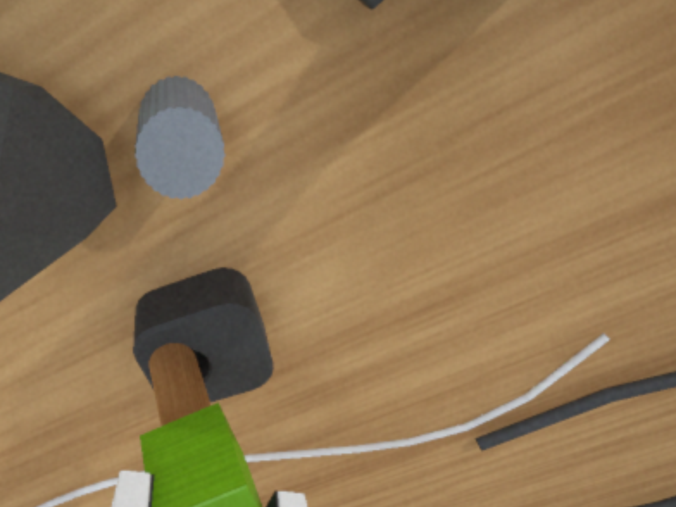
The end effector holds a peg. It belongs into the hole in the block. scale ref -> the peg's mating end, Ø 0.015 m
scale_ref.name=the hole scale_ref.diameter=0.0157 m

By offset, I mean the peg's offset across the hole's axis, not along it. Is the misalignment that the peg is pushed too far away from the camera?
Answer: No
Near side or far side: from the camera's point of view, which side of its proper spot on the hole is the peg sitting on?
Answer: Near side
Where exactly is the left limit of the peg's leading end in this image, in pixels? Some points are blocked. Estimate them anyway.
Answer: (149, 365)
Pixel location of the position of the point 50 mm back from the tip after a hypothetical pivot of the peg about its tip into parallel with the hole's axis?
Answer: (176, 493)
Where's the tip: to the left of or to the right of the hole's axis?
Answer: left
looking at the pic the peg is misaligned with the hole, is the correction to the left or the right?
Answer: to the right
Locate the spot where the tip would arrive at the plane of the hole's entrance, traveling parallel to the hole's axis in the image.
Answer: (172, 360)
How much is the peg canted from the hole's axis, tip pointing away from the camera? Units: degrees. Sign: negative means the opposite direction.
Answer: 5
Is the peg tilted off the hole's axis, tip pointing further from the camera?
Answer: yes
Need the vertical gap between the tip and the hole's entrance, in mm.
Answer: 1 mm
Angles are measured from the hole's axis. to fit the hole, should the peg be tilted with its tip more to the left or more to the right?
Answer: right
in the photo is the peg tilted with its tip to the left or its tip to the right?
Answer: left
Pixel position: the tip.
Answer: (172, 363)
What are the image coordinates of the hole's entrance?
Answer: (186, 369)
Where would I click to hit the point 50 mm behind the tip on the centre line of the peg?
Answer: (202, 478)
